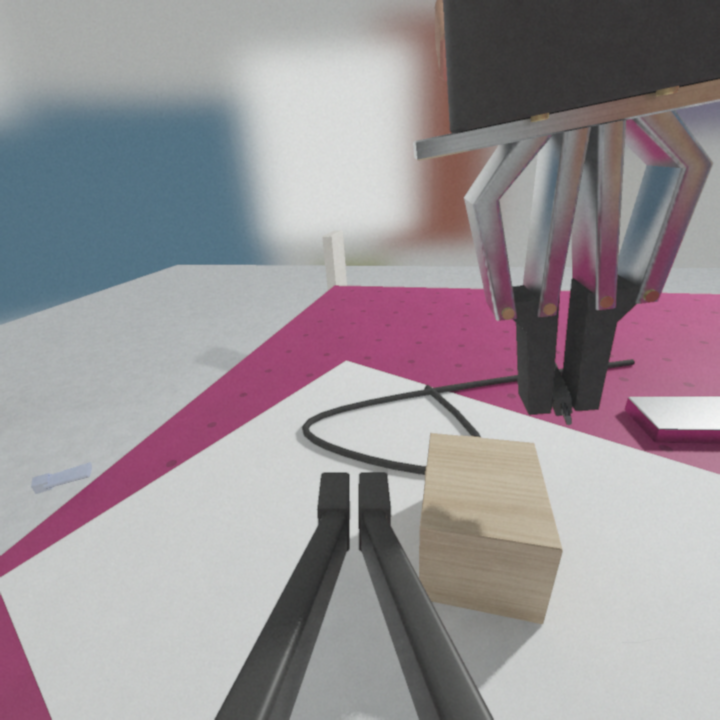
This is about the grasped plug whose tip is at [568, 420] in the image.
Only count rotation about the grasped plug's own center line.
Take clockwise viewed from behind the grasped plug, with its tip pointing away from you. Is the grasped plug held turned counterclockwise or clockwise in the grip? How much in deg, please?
Clockwise, 14°
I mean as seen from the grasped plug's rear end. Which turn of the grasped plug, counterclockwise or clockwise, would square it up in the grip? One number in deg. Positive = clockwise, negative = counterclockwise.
-14
